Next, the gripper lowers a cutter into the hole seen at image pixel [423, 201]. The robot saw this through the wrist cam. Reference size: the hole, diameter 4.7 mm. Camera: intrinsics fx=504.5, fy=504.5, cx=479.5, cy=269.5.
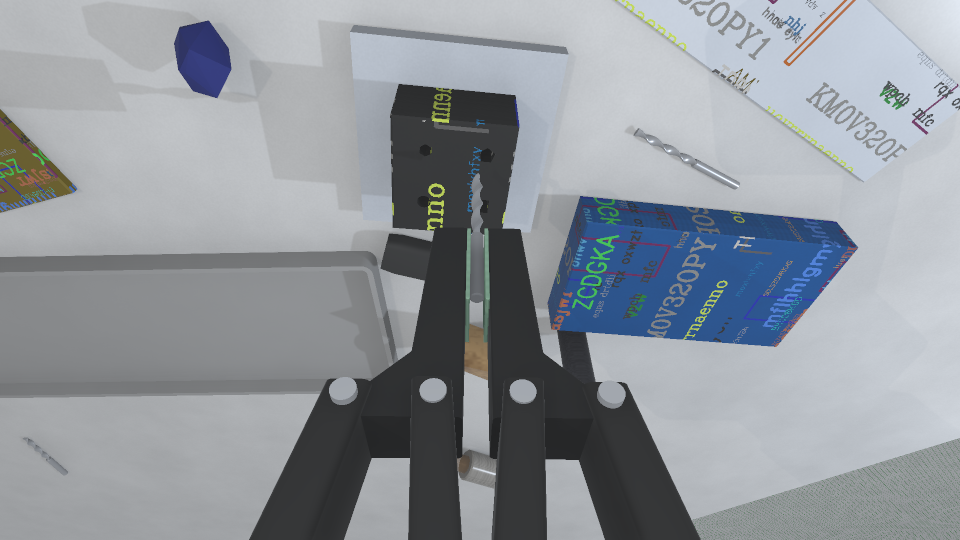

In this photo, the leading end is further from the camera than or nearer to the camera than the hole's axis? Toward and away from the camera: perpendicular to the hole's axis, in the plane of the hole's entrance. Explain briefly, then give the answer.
Leading end at [477, 177], hole at [423, 201]
Gap along the axis ≈ 10.4 mm
Pushed straight in, it lands at [477, 159]
Its miss has a component of 46.3 px nearer to the camera
Scale that way ≈ 2.61 px/mm
Offset = 46.3 / 2.61 = 17.7 mm
Answer: Nearer
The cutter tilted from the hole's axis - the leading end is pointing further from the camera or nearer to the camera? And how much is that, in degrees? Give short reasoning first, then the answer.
If it were straight, the cutter would be seen about 33° from end-on
It's seen about 33° from end-on
Its back end leans 33 - 33 = 0°
Answer: 0°
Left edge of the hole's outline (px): [416, 201]
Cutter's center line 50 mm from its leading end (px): [477, 298]
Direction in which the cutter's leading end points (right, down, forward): [0.00, -0.68, 0.73]
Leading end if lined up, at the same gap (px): [421, 220]
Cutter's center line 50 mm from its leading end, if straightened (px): [477, 298]
